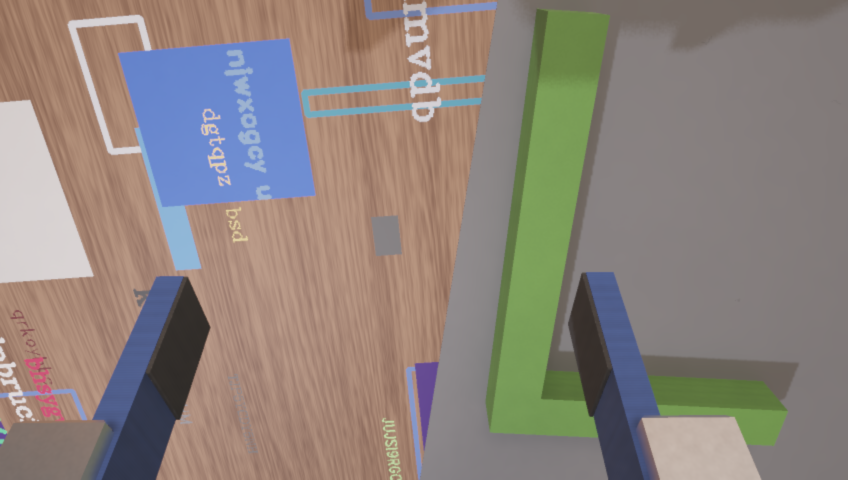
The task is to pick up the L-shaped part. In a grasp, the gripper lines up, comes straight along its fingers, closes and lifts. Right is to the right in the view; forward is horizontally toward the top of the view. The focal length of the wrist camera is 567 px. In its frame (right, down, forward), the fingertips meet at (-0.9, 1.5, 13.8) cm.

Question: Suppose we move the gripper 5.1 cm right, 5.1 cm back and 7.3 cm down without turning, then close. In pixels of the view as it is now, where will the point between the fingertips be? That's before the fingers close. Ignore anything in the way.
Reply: (530, 319)

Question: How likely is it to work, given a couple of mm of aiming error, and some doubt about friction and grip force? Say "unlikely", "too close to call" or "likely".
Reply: likely

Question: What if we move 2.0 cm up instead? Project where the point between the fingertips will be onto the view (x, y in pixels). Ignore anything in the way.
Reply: (380, 350)

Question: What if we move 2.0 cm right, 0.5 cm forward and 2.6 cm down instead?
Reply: (462, 236)

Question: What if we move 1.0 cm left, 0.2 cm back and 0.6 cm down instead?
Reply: (347, 297)

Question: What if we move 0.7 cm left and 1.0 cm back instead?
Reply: (359, 335)

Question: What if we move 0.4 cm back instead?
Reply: (388, 313)

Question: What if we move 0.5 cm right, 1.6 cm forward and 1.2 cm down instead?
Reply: (407, 220)

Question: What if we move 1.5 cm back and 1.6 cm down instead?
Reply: (391, 316)
